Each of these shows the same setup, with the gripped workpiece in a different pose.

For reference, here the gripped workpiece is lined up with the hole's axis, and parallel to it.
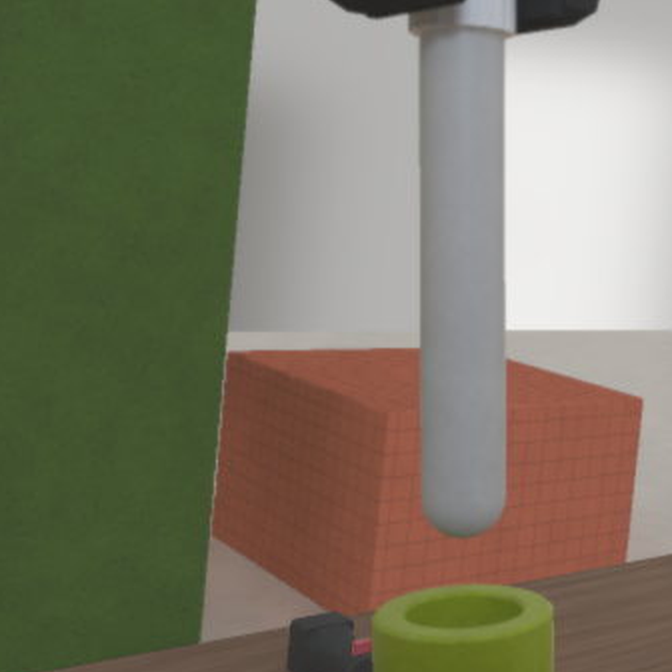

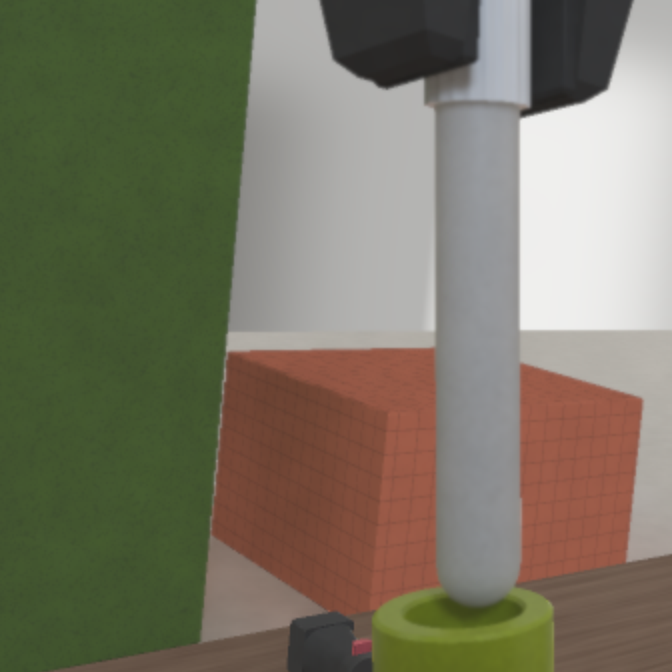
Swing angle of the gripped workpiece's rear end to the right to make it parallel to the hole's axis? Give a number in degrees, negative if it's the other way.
0
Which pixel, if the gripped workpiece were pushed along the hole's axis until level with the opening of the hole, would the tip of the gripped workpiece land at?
[478, 606]

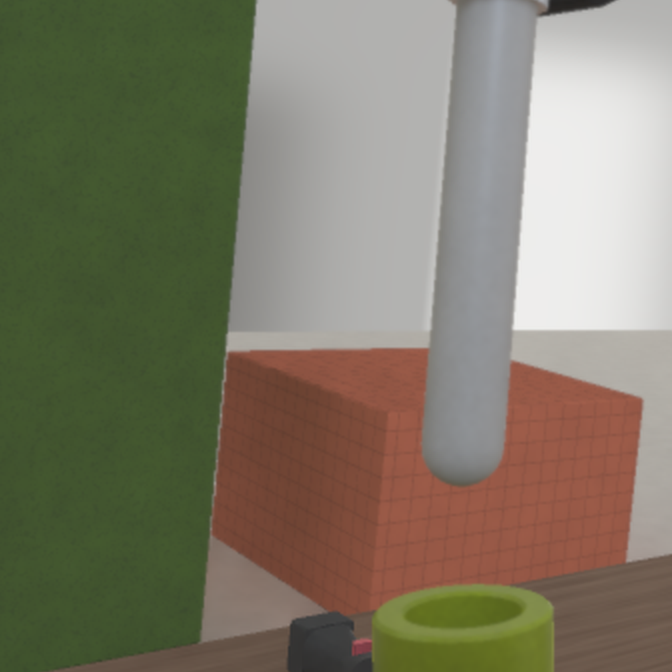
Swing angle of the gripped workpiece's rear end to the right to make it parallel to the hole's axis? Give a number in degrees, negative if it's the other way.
-5
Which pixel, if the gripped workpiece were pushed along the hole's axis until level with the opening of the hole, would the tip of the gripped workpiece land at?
[460, 599]

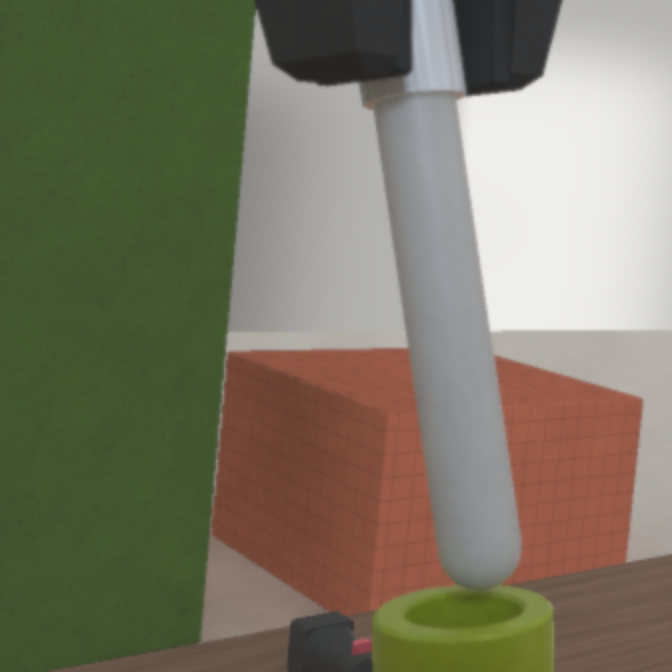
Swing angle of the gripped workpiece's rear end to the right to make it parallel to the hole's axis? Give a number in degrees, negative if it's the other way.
8
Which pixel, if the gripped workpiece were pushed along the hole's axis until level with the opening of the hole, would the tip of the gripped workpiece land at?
[486, 603]
